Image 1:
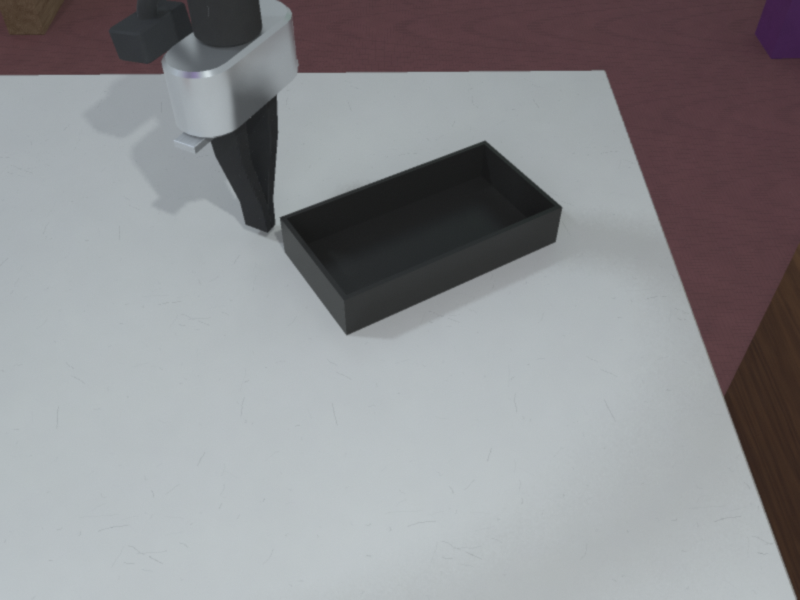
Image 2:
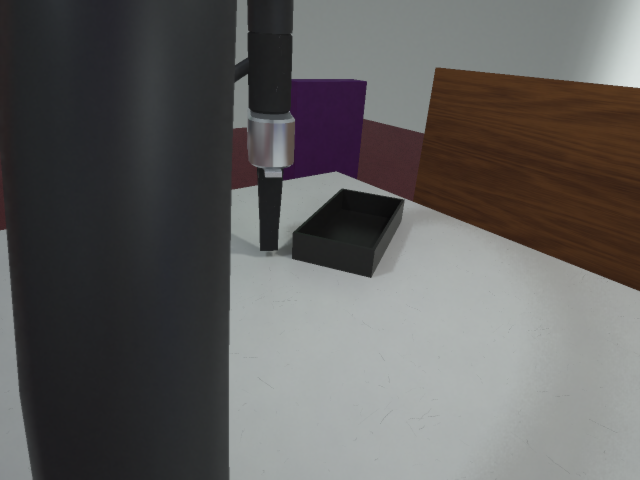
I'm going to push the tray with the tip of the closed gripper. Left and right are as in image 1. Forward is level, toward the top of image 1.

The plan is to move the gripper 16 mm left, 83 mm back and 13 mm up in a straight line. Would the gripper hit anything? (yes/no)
no
